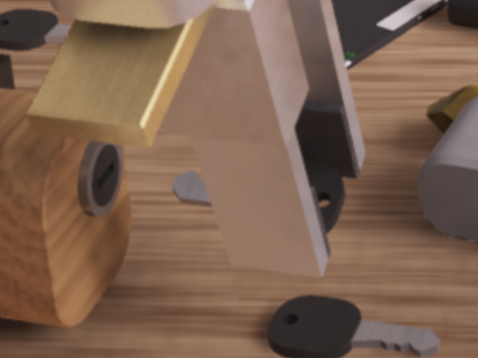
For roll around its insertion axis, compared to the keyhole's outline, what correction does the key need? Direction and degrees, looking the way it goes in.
Clockwise 19°
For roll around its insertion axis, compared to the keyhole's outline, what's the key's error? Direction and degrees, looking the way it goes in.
Counterclockwise 19°
